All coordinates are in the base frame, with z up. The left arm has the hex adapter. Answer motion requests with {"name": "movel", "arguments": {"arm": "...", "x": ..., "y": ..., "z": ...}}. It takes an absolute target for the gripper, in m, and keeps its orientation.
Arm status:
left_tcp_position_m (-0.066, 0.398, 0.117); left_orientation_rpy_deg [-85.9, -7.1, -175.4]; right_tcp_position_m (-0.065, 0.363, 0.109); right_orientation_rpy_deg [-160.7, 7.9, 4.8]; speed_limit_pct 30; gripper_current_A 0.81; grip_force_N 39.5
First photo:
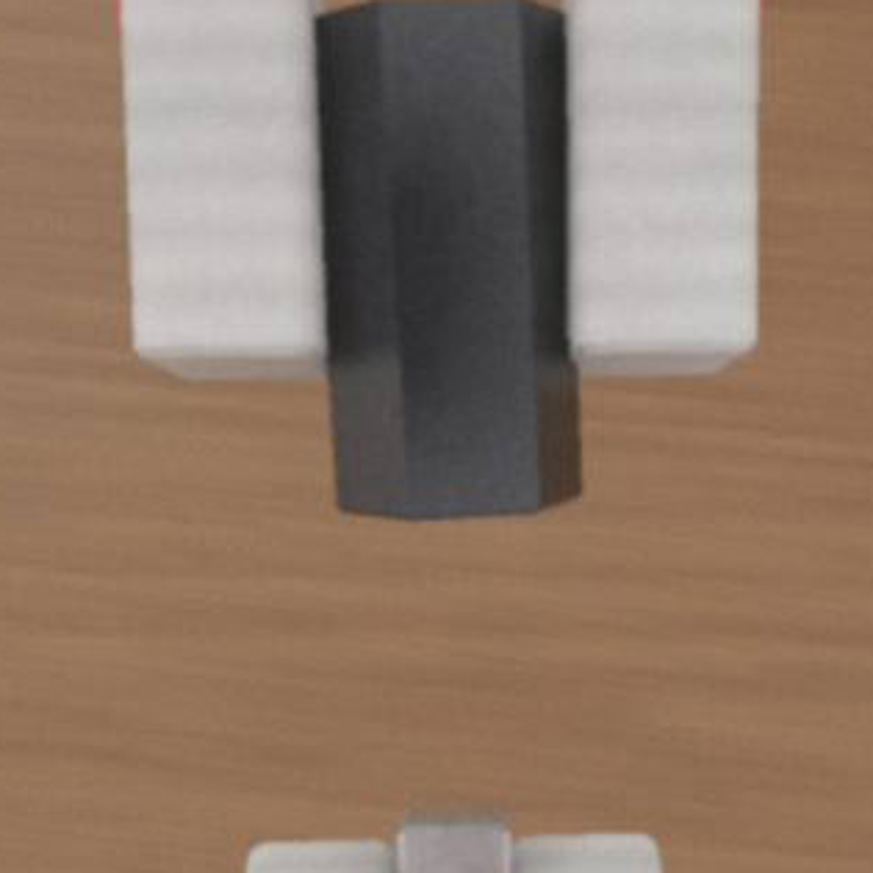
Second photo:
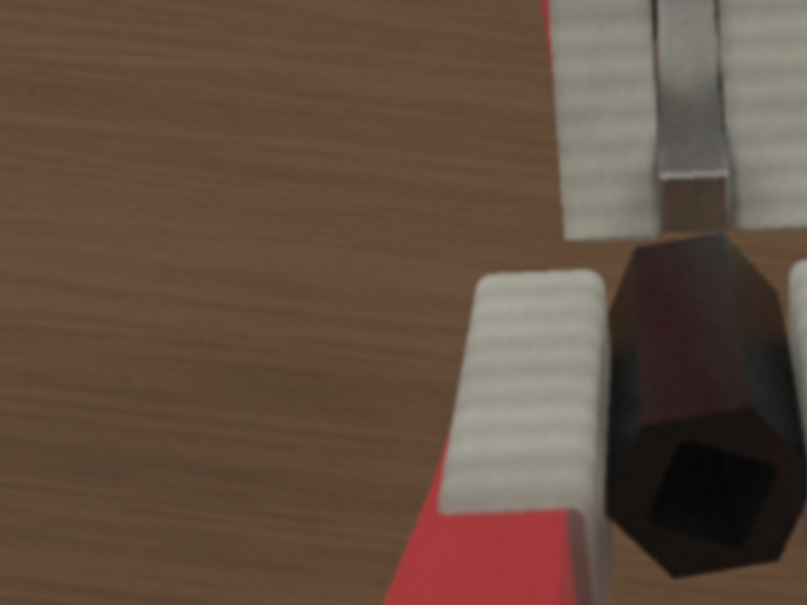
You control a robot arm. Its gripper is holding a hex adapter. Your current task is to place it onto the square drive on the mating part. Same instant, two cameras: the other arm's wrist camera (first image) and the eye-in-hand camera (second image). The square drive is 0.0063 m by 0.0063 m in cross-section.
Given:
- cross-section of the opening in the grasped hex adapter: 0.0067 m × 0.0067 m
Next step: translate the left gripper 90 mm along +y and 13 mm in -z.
{"name": "movel", "arguments": {"arm": "left", "x": -0.066, "y": 0.488, "z": 0.104}}
